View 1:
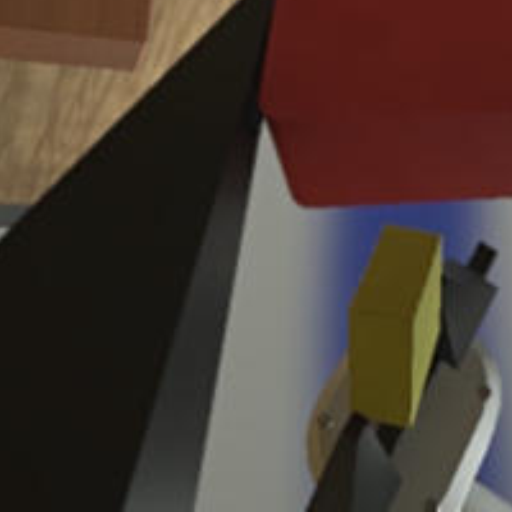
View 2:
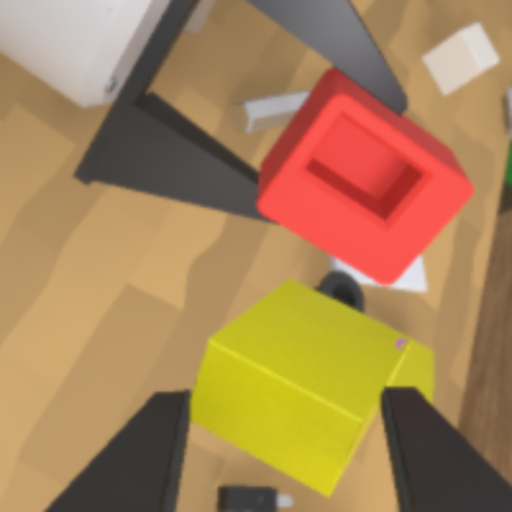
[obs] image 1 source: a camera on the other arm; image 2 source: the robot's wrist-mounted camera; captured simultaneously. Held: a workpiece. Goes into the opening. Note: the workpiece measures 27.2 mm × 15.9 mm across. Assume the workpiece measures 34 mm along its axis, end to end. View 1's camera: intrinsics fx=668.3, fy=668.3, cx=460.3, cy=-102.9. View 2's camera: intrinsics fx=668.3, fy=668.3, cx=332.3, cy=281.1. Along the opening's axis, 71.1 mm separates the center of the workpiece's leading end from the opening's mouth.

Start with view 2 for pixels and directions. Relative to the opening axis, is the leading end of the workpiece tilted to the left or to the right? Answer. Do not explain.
Right

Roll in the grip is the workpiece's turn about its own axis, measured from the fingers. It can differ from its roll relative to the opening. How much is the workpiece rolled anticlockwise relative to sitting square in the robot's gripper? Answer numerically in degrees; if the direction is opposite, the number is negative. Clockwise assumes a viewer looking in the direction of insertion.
-20

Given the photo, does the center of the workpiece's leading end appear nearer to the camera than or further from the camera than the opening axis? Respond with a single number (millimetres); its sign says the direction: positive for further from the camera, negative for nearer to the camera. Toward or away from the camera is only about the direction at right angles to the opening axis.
3.0

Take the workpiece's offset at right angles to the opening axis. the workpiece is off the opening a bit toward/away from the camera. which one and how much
away, 3.0 mm

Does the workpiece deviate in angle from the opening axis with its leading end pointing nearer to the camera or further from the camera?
Further

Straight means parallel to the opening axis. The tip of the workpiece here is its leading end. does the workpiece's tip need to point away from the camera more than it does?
no

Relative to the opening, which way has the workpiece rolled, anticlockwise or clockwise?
Anticlockwise

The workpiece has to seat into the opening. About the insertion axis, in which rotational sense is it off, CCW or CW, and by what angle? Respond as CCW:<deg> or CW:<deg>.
CCW:17
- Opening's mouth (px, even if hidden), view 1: (452, 87)
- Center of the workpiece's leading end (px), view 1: (398, 267)
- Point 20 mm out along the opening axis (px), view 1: (449, 138)
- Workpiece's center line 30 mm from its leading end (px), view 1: (397, 359)
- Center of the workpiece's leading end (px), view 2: (337, 340)
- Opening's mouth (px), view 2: (365, 174)
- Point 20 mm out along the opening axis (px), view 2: (373, 204)
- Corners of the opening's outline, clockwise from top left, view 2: (342, 119), (425, 176), (386, 224), (304, 171)
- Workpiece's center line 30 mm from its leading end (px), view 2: (278, 408)
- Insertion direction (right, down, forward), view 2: [-0.07, -0.53, 0.85]
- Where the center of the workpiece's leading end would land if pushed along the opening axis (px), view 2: (320, 193)
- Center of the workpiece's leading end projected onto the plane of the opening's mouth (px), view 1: (385, 127)

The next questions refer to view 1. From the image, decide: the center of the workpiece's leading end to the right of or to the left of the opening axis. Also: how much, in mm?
Left, 12.2 mm

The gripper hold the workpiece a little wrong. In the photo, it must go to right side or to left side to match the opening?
Right side
